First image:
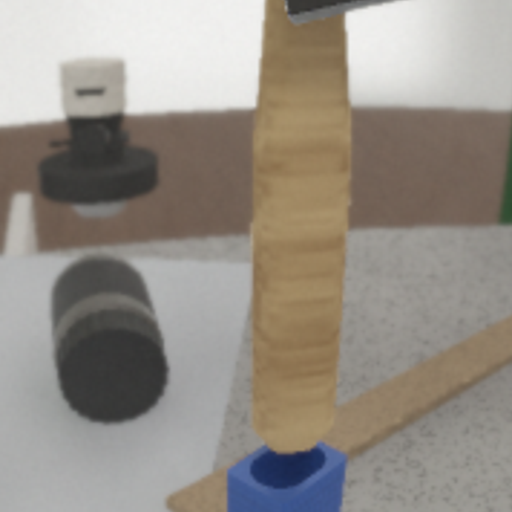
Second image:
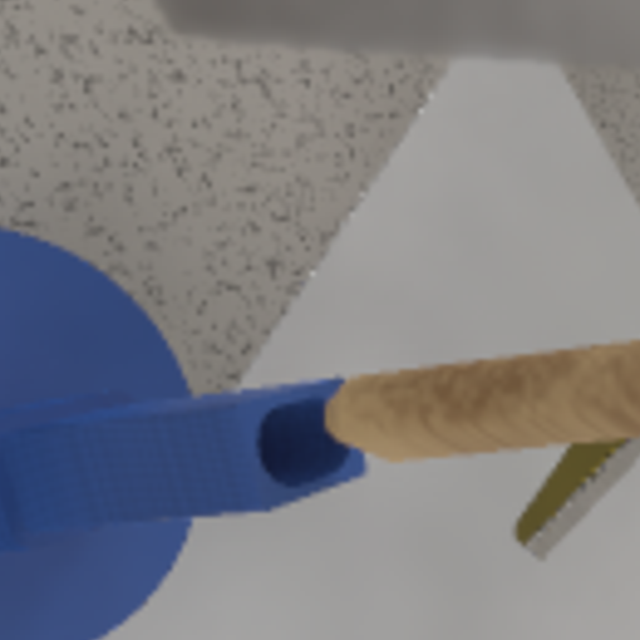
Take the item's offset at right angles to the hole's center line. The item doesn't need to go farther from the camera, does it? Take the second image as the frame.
No, it doesn't.

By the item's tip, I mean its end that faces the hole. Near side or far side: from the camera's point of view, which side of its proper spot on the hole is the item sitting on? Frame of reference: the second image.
Far side

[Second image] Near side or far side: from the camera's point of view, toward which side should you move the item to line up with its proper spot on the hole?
Near side

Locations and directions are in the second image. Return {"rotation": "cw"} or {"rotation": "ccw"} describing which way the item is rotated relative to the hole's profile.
{"rotation": "cw"}

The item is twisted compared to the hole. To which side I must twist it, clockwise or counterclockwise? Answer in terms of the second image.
Counterclockwise

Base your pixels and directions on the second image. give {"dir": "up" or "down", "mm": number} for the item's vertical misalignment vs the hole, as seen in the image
{"dir": "up", "mm": 2}
